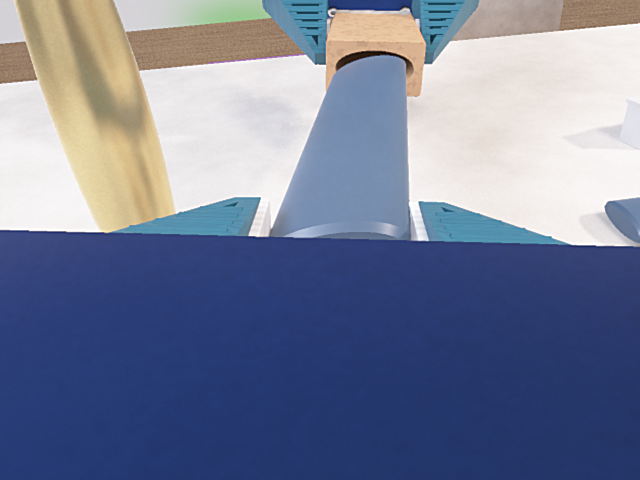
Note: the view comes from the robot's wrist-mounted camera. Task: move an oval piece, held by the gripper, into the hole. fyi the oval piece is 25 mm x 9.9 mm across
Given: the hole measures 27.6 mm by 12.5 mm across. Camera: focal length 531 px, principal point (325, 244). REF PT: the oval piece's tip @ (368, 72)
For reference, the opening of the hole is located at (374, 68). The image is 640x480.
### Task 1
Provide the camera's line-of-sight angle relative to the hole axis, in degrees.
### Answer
14°
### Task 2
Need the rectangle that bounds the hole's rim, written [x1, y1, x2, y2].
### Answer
[335, 50, 413, 86]
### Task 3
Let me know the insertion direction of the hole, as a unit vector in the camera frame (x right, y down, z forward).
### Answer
[0.06, -0.53, 0.85]
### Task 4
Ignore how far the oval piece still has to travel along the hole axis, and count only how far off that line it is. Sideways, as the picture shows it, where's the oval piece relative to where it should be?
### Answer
Too far left
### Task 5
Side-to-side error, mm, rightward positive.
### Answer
-2.3 mm
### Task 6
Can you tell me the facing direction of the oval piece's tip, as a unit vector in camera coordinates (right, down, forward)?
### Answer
[0.12, -0.53, 0.84]
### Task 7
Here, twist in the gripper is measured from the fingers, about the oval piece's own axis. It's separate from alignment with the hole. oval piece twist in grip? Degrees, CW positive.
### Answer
-15°
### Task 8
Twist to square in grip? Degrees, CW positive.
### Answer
+15°
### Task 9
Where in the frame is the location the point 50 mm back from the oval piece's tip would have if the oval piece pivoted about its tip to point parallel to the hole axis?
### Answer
(369, 123)
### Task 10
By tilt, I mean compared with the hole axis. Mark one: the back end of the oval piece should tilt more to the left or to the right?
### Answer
right
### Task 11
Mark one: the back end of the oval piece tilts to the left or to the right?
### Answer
left
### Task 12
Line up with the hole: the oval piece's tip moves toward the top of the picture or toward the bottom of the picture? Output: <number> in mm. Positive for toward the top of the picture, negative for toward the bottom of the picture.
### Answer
-1.6
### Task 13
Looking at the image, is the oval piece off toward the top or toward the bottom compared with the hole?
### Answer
It's off toward the top of the image.
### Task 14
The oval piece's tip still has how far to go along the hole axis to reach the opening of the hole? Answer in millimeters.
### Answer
Unclear when looking along the axis: probably 0 to 16 mm. A look from the side would settle it.
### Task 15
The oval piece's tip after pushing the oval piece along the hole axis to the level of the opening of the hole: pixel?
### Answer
(368, 63)
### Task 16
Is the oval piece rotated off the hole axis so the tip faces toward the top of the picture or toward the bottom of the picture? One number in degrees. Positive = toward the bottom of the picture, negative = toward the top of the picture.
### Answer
-1
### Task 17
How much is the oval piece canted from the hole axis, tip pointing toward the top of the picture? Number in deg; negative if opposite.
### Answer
1
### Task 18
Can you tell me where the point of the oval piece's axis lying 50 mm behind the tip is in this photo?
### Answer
(358, 124)
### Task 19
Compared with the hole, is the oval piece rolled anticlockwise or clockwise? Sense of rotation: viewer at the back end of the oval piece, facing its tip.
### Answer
Anticlockwise
